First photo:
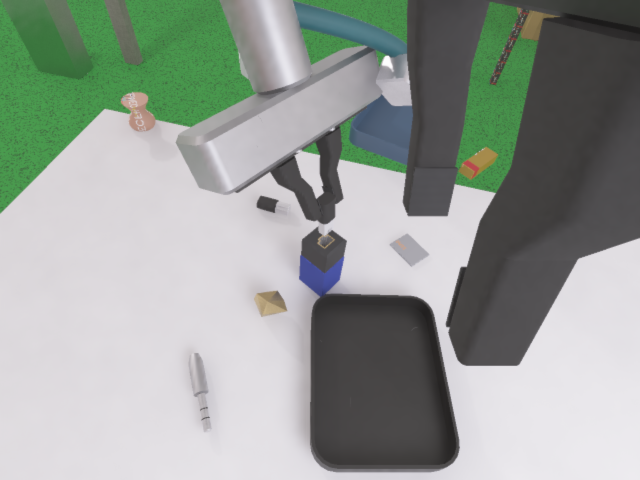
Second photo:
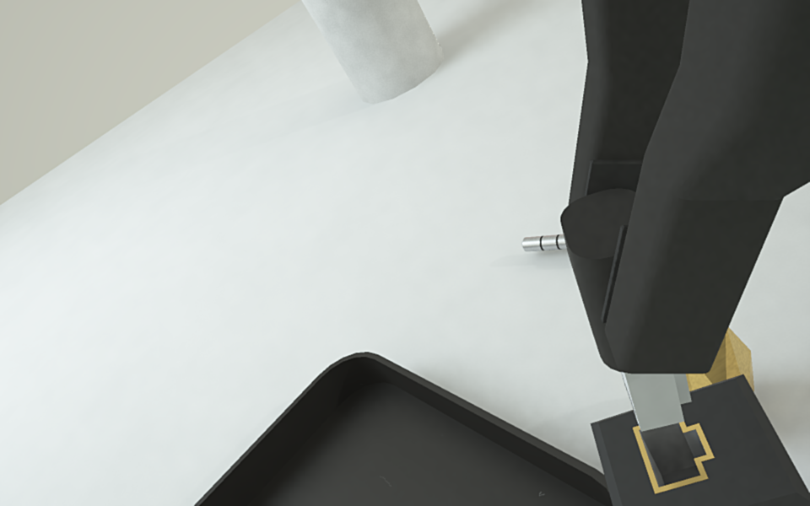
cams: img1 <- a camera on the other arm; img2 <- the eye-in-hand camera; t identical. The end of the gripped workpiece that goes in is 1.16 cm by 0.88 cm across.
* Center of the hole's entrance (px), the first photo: (326, 241)
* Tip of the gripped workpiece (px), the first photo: (326, 230)
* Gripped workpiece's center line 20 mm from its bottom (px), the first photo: (326, 213)
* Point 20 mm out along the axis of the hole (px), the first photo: (327, 226)
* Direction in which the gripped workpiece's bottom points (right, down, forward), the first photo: [0.02, 0.66, 0.75]
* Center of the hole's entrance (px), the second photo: (668, 451)
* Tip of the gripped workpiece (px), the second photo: (651, 399)
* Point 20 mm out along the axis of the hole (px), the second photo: (634, 379)
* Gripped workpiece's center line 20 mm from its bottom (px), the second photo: (628, 310)
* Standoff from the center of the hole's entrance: 0.0143 m
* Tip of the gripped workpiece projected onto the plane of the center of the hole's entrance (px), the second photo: (675, 449)
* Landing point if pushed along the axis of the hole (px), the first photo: (324, 240)

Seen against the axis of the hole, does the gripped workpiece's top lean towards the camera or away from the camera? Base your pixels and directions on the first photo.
Away

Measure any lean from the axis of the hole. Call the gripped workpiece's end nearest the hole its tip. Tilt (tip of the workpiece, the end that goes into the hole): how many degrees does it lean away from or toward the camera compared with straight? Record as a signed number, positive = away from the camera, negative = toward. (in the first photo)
-4°

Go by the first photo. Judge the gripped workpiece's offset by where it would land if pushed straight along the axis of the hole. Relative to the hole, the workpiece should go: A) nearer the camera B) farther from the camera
A

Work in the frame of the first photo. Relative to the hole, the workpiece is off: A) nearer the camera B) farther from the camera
B

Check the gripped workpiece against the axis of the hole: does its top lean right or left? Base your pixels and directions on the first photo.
Left

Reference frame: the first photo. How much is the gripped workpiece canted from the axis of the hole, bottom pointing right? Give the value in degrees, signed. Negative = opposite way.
5

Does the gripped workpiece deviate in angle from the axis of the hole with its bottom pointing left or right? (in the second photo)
Left

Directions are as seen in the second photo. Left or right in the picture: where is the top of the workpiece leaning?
Right

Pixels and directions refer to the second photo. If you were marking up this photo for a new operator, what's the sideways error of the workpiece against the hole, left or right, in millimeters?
Right, 1.2 mm
